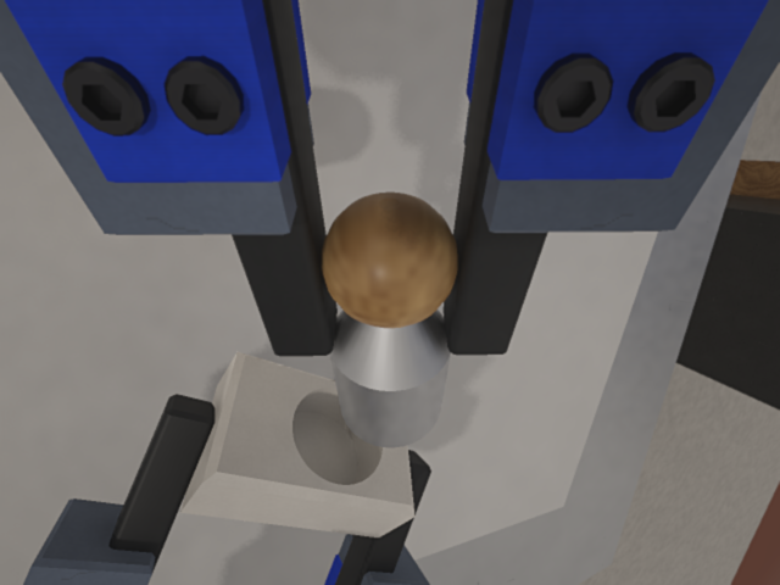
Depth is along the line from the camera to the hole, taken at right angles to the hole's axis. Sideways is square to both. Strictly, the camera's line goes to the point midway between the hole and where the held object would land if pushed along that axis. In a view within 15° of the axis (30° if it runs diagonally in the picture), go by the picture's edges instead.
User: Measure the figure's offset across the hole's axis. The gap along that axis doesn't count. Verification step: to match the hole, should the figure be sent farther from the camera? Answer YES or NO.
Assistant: NO
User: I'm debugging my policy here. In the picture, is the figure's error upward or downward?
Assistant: Downward
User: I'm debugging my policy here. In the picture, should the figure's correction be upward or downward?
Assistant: Upward
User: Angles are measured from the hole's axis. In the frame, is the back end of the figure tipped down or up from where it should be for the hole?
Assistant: up
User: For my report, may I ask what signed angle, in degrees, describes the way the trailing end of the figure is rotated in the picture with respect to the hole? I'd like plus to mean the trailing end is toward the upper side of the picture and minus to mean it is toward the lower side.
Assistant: +22°
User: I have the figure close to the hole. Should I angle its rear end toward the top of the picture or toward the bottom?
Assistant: Bottom
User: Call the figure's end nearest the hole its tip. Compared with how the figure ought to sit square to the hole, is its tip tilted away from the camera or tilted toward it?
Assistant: Away from the camera
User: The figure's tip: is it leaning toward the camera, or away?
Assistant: away
